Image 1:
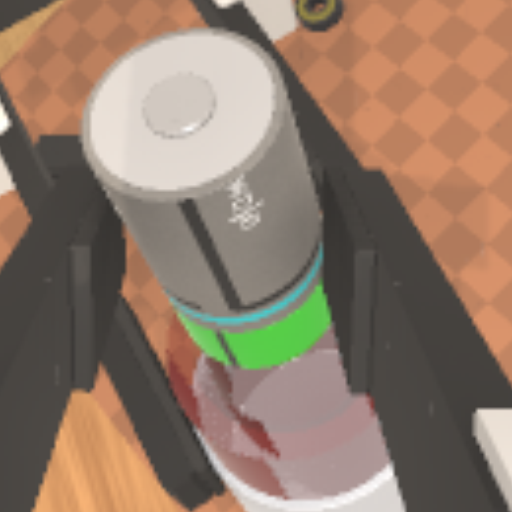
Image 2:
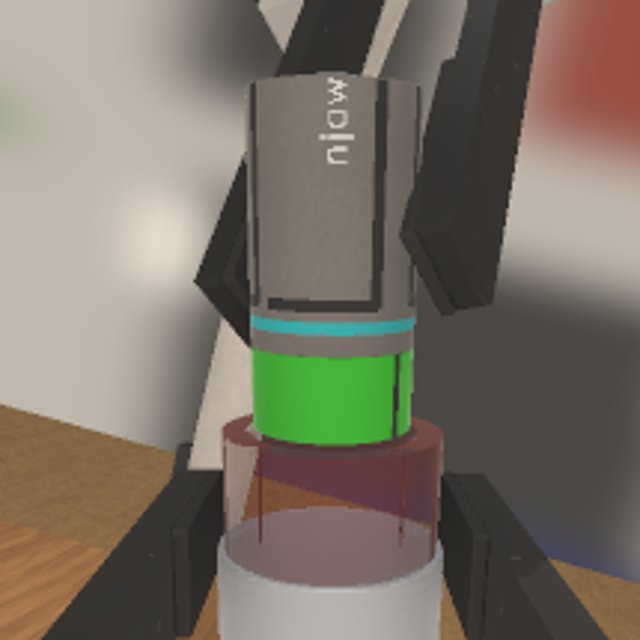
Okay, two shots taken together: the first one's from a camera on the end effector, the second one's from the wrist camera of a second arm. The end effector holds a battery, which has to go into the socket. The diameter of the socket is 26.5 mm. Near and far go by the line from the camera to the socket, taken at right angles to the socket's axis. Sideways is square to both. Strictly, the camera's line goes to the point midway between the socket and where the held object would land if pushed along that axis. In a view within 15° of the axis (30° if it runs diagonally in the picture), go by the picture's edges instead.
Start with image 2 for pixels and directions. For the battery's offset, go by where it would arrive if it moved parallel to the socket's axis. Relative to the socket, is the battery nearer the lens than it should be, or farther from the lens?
Nearer
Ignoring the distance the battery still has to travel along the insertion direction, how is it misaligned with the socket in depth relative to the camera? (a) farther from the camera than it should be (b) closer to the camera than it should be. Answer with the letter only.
b
